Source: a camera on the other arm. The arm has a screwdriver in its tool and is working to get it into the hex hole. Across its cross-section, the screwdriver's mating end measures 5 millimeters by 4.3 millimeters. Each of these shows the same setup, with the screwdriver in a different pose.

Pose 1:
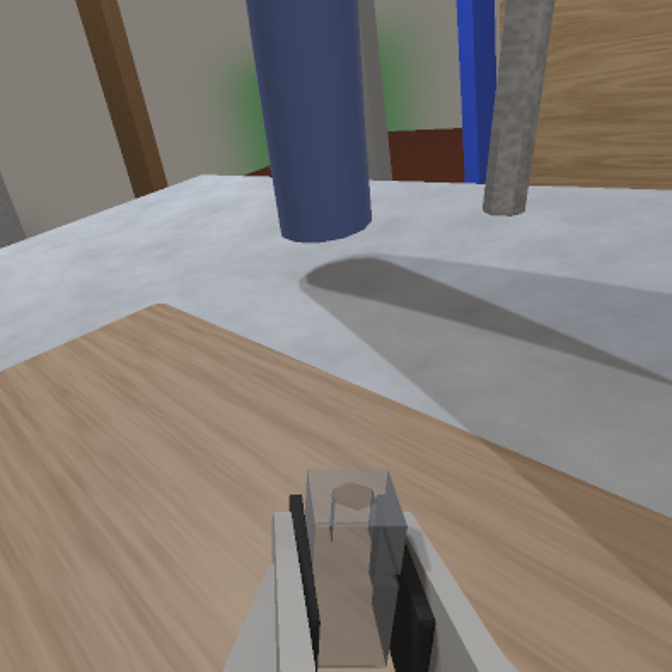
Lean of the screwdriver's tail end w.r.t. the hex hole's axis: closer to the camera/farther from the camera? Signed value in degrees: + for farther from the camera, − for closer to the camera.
1
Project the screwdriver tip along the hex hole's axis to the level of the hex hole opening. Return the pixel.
x=467, y=405

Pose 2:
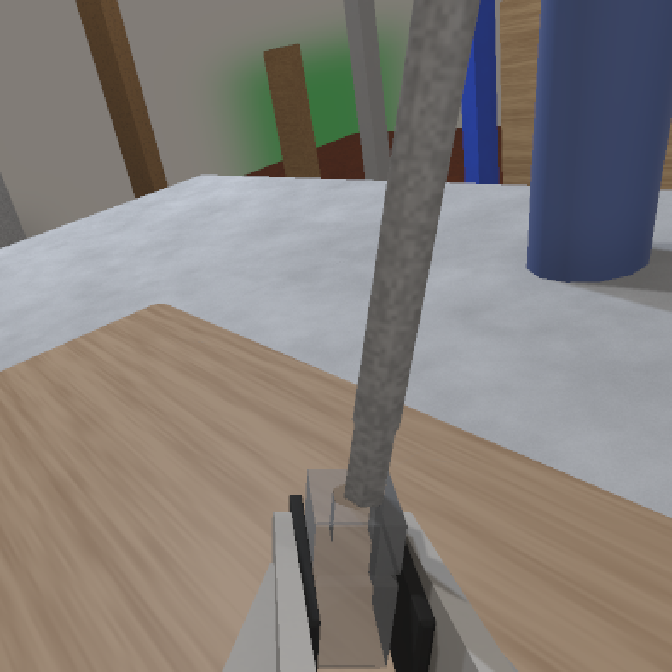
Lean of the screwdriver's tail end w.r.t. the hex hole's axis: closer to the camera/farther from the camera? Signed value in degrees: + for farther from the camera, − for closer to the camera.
0
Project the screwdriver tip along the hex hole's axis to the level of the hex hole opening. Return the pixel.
x=363, y=498

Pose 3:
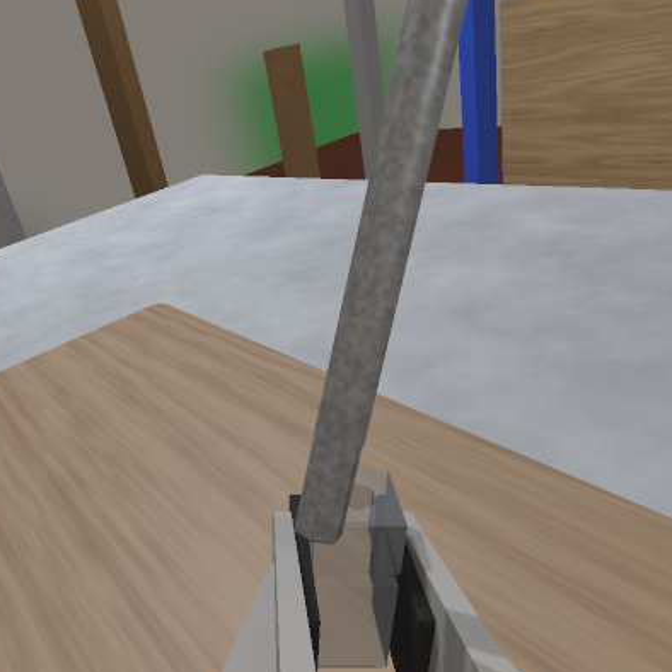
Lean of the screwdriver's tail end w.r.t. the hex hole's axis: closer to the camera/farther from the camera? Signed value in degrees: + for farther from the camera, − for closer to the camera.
18
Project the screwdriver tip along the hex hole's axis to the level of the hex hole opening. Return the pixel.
x=316, y=551

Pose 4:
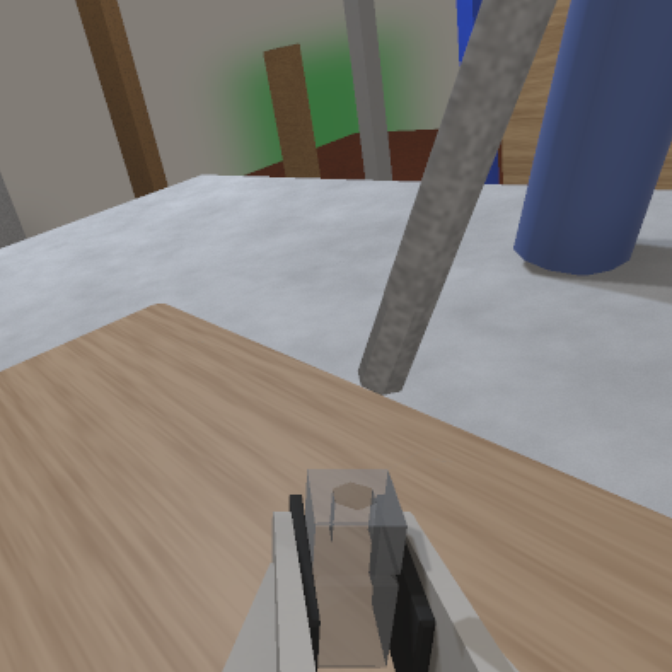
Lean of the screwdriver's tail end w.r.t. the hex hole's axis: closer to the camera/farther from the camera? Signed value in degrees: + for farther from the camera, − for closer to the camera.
-6
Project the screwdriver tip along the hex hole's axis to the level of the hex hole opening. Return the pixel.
x=366, y=495

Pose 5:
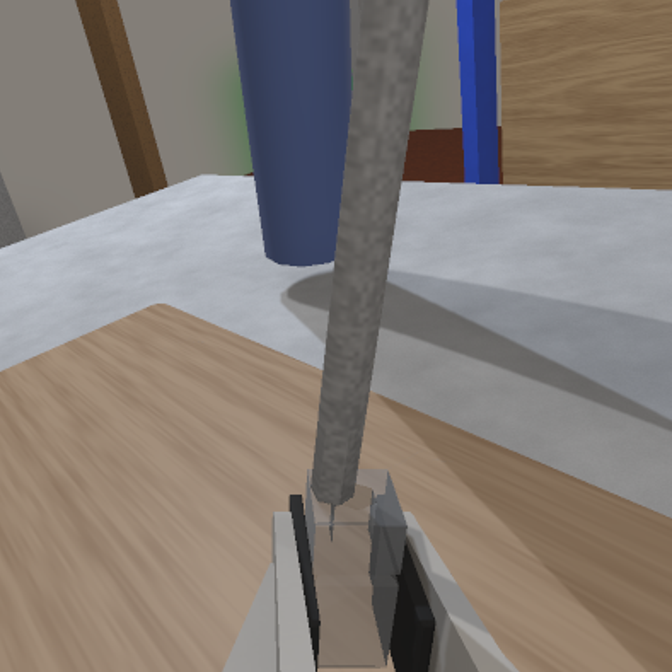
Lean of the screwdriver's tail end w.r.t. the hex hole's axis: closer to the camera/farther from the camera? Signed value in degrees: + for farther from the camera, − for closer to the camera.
-3
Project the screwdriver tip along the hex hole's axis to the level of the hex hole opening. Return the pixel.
x=331, y=495

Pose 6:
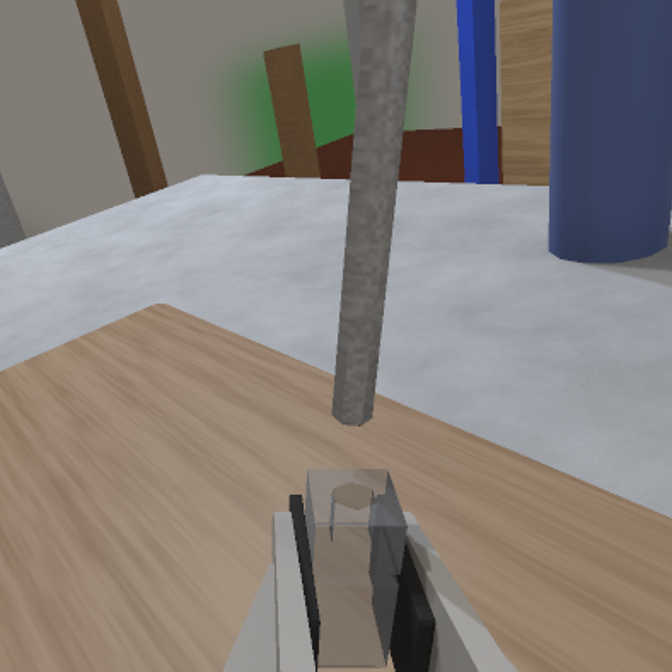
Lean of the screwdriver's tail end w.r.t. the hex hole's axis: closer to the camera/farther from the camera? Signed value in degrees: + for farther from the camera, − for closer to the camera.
4
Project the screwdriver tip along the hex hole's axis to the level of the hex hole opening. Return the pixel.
x=348, y=451

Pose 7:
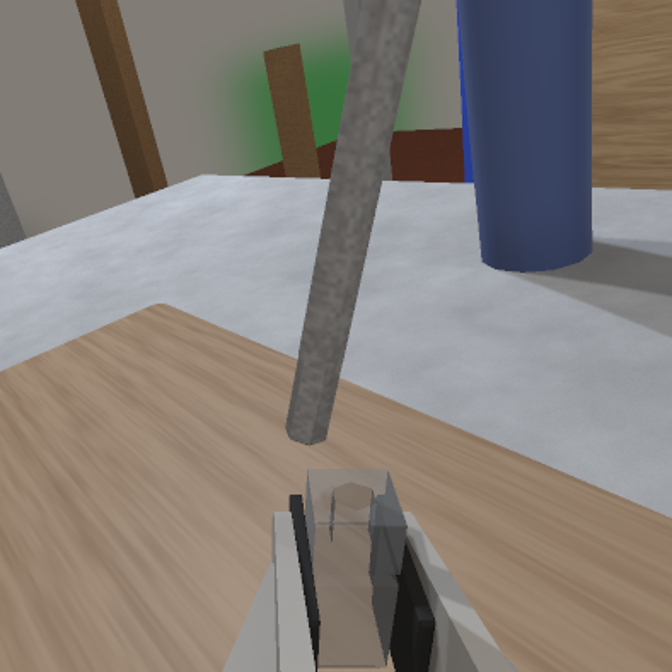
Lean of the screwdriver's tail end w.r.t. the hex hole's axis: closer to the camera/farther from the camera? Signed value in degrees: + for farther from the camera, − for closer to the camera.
4
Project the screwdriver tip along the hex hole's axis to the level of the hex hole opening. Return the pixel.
x=302, y=475

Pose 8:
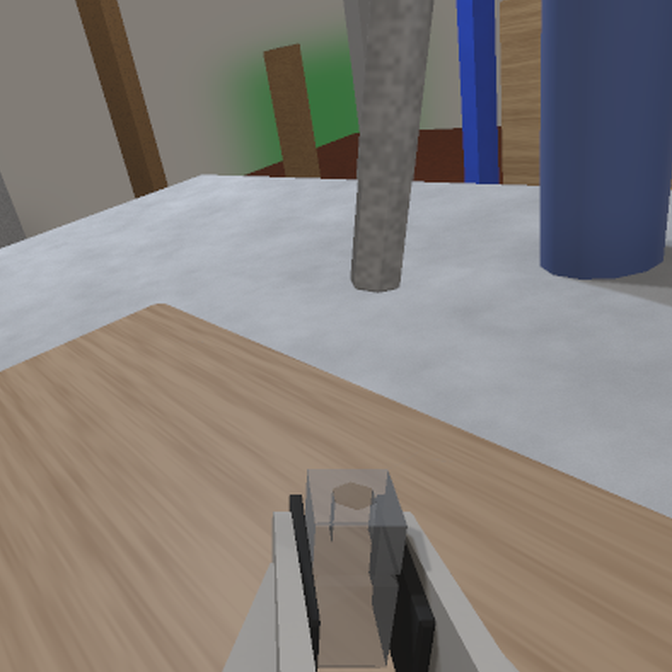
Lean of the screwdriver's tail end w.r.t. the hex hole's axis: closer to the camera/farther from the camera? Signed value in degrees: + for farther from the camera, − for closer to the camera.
0
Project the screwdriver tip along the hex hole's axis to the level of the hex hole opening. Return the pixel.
x=354, y=495
